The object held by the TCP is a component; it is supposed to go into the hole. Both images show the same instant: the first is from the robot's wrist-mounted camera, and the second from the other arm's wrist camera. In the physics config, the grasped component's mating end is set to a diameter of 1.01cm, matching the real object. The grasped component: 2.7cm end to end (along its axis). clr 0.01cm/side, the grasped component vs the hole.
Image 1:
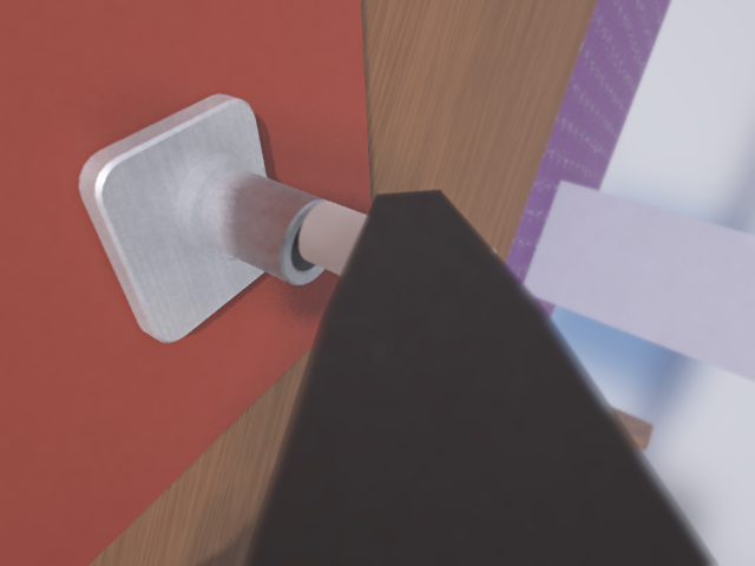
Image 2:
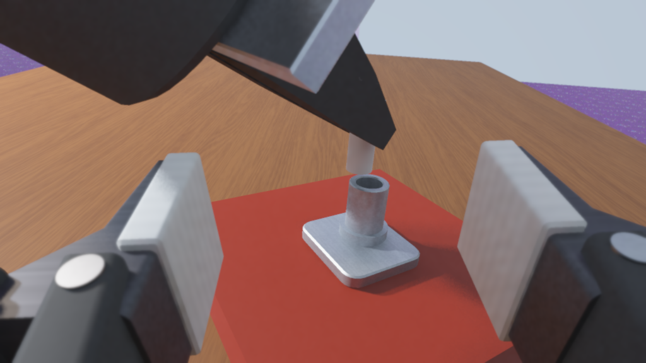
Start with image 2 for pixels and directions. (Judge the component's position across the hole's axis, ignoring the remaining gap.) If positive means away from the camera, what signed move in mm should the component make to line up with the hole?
-2.9 mm
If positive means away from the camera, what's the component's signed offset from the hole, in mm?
+2.9 mm
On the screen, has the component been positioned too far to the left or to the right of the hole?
It has been positioned too far to the left.
